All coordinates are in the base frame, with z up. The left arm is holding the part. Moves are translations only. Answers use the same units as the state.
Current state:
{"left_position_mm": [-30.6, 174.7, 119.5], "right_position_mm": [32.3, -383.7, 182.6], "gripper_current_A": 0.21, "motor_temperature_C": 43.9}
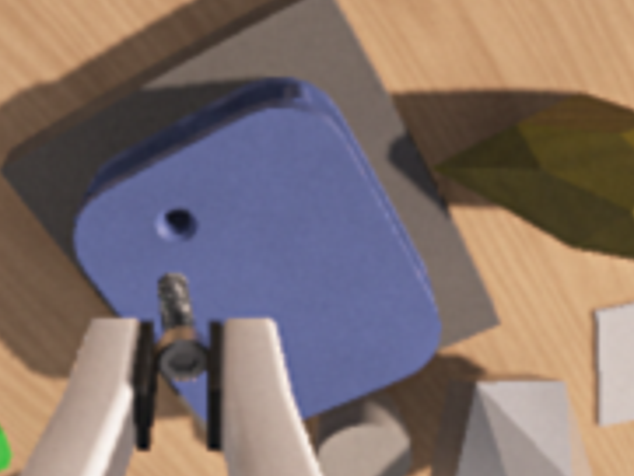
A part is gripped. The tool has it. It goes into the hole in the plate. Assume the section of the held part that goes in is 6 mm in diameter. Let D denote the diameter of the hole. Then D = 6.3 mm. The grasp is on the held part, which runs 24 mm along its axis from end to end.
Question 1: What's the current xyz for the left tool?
[-30.6, 174.7, 119.5]
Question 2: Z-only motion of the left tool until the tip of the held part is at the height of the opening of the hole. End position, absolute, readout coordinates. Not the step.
[-30.6, 174.7, 91.3]
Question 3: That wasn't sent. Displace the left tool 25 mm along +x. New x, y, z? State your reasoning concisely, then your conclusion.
Now at [-30.6, 174.7, 119.5]
Move by [25.0, 0.0, 0.0]
x: -30.6 + 25.0 = -5.6
y: 174.7 + 0.0 = 174.7
z: 119.5 + 0.0 = 119.5
=> [-5.6, 174.7, 119.5]
